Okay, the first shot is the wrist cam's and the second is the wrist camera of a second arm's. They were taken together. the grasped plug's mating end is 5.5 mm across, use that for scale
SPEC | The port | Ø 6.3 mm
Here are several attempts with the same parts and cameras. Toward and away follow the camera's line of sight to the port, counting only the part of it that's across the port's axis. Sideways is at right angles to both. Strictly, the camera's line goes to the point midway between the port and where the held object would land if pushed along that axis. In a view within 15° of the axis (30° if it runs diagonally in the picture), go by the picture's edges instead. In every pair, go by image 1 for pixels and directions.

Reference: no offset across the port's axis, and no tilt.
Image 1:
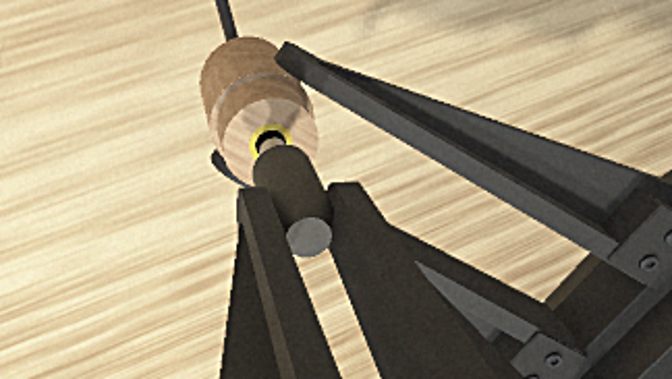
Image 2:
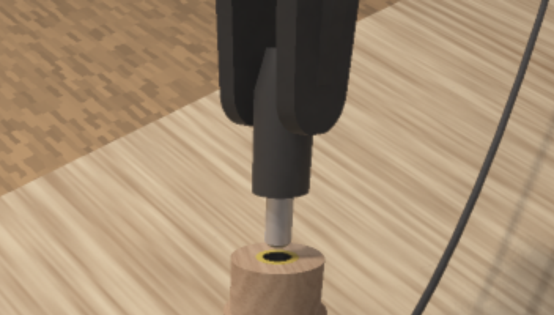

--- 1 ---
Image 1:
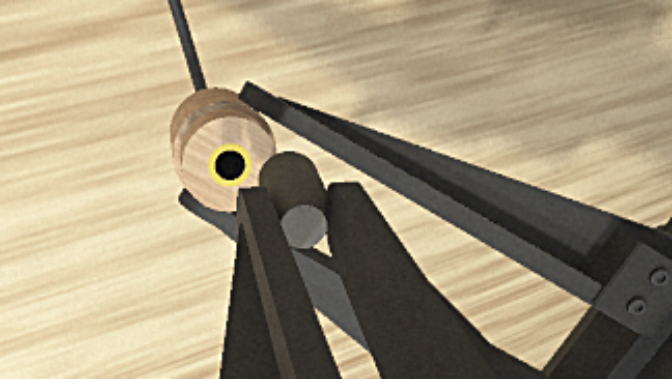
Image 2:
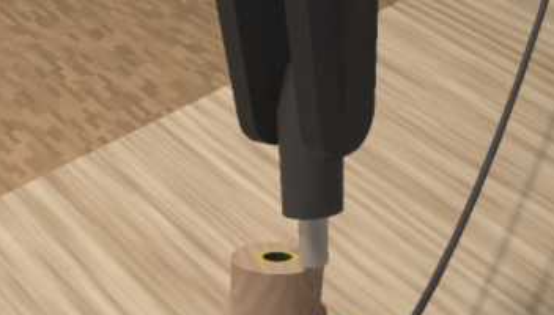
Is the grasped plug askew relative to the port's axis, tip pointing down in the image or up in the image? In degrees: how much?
4° up
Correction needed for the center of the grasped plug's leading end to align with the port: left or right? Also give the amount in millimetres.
10.5 mm left
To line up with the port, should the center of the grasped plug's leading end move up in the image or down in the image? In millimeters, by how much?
0.4 mm down
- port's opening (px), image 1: [230, 165]
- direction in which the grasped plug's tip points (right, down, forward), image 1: [0.04, -0.36, 0.93]
